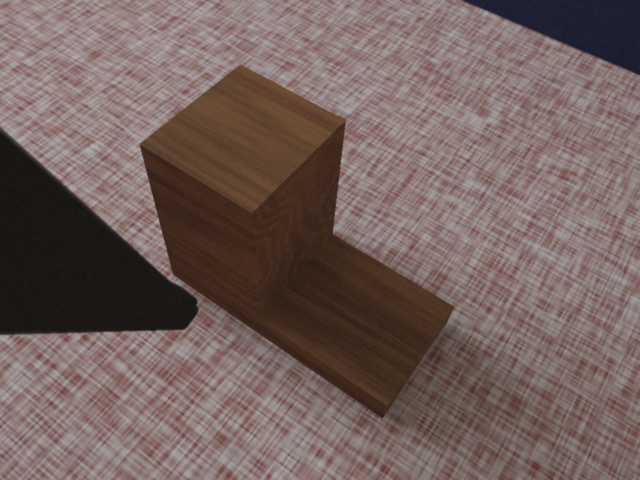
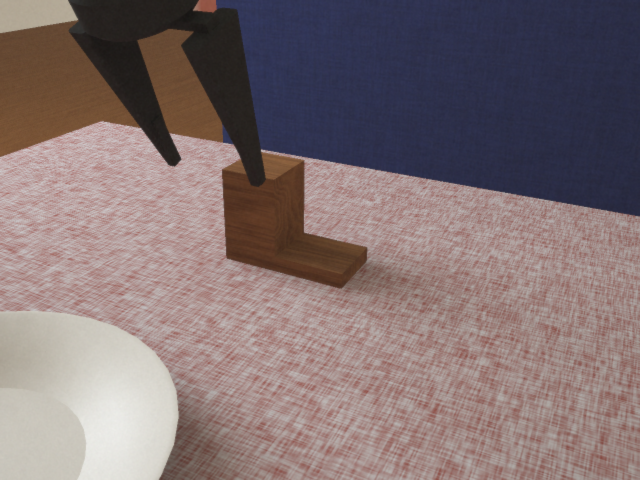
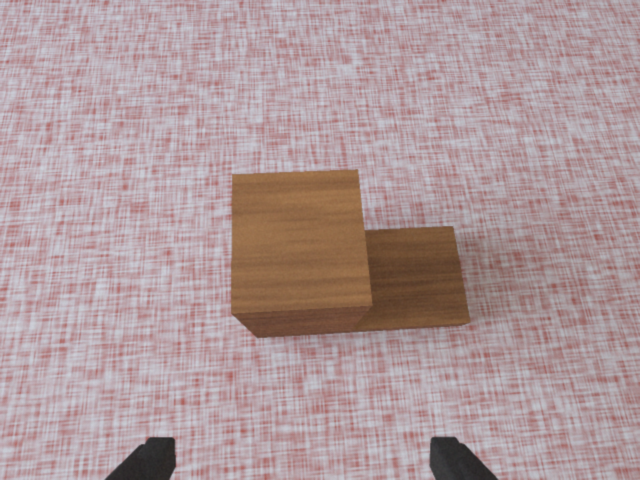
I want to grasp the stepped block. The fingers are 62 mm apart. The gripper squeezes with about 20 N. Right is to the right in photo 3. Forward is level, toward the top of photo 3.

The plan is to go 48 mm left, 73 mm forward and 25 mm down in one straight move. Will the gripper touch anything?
Yes
